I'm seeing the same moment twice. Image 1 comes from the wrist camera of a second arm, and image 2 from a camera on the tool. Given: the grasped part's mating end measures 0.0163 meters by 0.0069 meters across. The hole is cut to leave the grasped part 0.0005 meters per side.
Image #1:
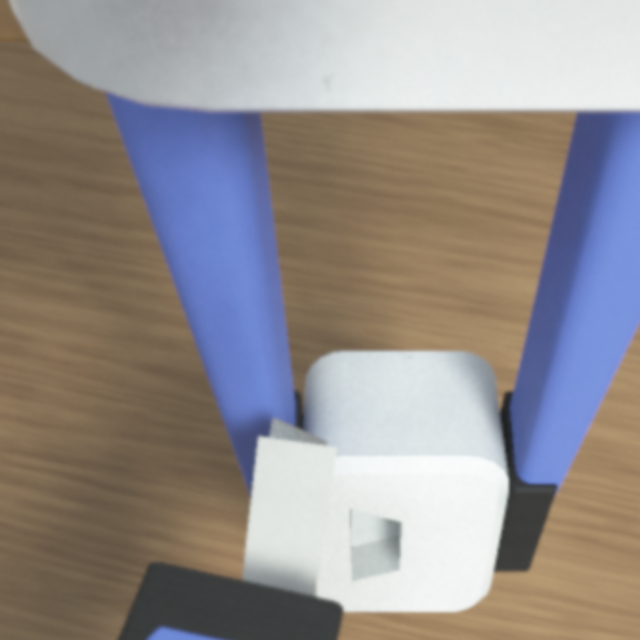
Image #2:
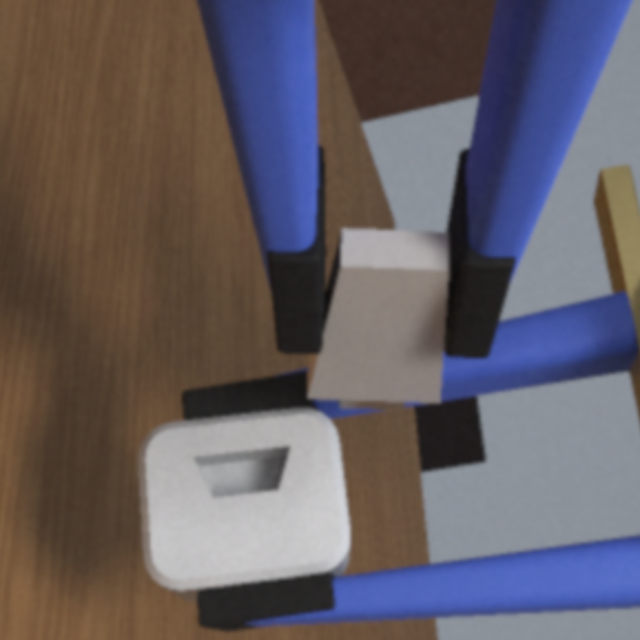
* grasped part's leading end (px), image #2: [371, 391]
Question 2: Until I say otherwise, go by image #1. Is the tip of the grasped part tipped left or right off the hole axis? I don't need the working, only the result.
right
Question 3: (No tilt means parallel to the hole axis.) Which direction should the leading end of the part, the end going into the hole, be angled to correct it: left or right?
left
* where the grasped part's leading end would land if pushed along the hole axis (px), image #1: [299, 429]
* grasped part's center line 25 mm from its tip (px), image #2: [381, 335]
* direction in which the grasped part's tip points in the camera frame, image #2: [-0.04, 0.33, 0.94]
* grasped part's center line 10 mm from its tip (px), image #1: [289, 526]
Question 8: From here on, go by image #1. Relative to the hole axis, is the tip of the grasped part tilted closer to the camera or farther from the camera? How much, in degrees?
2° farther
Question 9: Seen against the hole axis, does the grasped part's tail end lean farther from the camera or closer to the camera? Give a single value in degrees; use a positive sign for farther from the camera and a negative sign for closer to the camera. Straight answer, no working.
-2
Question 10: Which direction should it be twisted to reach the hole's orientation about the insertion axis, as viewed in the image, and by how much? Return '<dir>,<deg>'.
counterclockwise,8
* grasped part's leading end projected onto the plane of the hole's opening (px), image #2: [370, 402]
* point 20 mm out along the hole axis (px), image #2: [232, 444]
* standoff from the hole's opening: 7.1 mm
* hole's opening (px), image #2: [244, 472]
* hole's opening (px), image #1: [375, 546]
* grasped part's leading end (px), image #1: [296, 468]
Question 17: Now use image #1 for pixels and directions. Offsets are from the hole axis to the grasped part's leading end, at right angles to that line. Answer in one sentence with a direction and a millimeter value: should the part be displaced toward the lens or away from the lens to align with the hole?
It should be displaced 23.6 mm away from the lens.
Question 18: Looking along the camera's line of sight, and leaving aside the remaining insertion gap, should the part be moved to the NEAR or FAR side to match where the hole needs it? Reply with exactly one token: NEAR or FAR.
FAR
